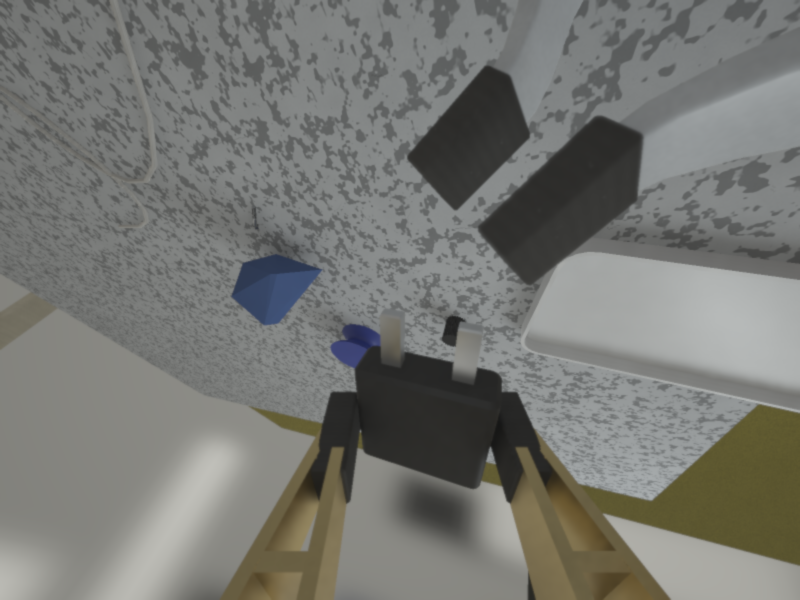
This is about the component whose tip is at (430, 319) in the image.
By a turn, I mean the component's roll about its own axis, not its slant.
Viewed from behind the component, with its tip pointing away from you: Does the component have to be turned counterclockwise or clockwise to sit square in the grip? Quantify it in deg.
Clockwise, 18°
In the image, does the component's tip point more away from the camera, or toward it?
Toward
